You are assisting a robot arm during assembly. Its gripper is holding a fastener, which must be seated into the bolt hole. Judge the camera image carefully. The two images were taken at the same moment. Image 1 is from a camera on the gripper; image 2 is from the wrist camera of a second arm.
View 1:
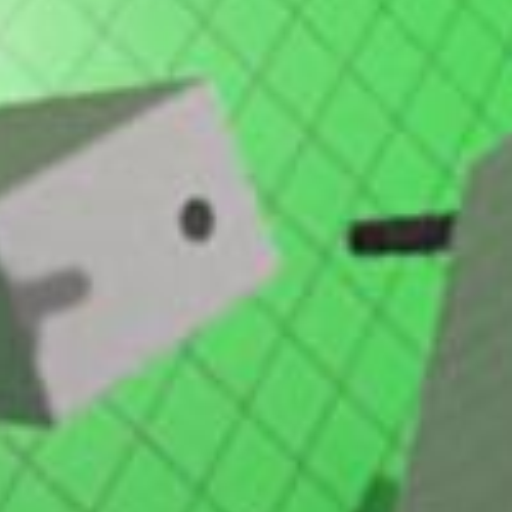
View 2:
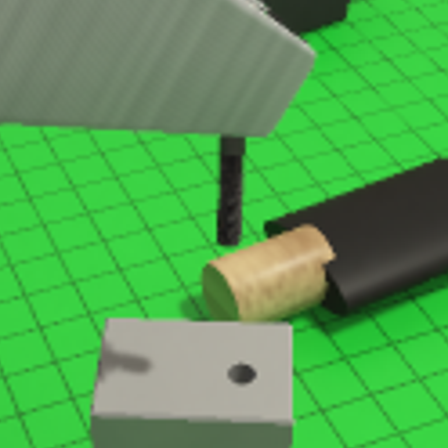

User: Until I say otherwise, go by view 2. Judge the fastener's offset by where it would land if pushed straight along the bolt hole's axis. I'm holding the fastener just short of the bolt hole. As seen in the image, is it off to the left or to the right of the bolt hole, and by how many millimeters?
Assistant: To the left, 2.1 mm
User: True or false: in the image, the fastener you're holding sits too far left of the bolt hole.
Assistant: True
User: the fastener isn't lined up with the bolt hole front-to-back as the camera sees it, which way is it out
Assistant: forward, toward the camera
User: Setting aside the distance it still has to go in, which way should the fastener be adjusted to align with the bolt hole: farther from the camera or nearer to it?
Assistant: Farther
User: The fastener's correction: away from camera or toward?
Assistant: Away from the camera.
